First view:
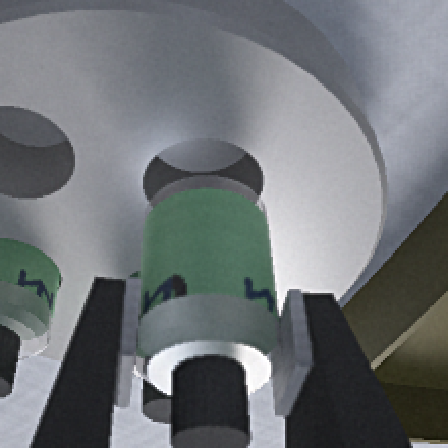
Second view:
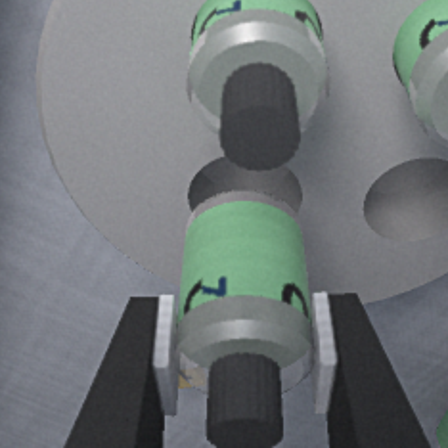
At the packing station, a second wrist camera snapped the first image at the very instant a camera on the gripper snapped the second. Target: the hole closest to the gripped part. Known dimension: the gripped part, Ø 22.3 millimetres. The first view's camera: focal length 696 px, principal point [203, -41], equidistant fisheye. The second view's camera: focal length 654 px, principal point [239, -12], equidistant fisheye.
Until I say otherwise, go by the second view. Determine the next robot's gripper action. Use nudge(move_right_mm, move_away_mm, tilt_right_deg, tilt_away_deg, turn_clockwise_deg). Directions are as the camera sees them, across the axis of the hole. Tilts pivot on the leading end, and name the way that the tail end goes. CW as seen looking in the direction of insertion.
nudge(0.2, -0.5, 0, 0, 0)

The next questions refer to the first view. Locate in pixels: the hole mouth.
[203, 184]

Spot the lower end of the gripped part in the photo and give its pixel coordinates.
[205, 212]

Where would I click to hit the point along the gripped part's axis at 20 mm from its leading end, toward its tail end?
[207, 297]

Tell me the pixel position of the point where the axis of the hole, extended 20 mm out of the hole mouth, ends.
[205, 262]

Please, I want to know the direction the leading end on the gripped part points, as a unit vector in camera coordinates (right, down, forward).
[-0.01, -0.42, 0.91]

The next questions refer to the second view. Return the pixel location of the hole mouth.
[245, 198]

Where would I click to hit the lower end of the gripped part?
[243, 226]

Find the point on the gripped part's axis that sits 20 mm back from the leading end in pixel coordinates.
[244, 303]

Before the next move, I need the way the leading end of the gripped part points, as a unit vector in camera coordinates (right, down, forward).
[0.00, -0.37, 0.93]

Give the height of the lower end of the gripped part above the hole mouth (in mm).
8.1

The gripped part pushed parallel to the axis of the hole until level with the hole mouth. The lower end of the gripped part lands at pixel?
[244, 200]

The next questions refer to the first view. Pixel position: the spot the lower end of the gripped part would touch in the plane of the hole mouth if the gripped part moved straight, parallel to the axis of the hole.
[204, 183]
